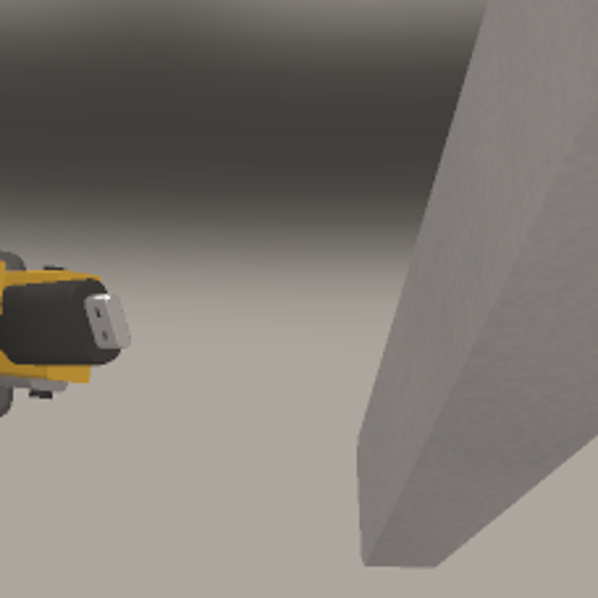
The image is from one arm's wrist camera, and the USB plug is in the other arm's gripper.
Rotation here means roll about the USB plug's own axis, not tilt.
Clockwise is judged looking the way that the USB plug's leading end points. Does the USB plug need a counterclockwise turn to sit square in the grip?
Yes
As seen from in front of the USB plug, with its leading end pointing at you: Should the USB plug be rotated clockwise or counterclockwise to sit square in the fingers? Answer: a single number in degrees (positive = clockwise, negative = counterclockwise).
26
